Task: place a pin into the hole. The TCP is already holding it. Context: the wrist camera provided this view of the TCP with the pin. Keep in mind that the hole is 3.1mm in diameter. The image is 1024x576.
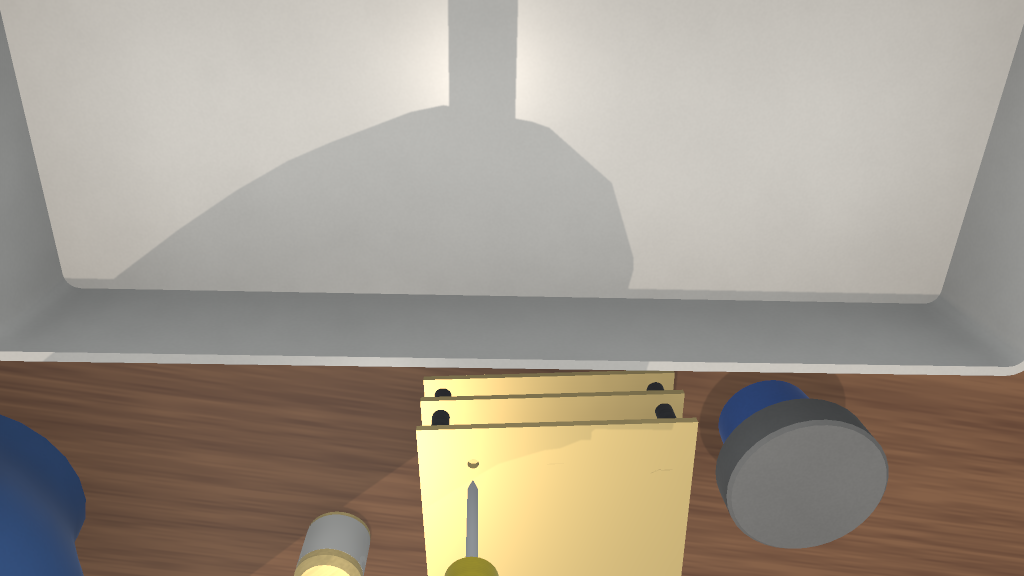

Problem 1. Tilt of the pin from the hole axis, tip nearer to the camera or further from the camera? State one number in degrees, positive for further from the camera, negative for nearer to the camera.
7.5
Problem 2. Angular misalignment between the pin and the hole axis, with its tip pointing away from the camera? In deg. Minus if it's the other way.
7.5
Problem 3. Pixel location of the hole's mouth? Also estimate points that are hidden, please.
[473, 463]
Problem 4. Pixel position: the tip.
[472, 481]
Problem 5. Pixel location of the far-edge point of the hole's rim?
[473, 468]
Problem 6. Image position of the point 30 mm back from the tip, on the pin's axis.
[471, 556]
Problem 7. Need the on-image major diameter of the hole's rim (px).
12 px
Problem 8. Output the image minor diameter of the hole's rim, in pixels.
9 px
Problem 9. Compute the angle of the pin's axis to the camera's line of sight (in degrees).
31.8 deg
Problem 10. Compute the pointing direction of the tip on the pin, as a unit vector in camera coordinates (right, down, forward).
[-0.03, -0.28, 0.96]
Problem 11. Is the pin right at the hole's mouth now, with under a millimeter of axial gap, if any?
No
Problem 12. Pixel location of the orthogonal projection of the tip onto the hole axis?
[472, 481]
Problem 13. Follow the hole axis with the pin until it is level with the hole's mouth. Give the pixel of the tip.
[473, 463]
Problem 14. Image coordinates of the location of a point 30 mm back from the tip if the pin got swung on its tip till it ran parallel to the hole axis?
[471, 570]
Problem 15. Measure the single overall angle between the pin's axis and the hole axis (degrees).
7.5 deg
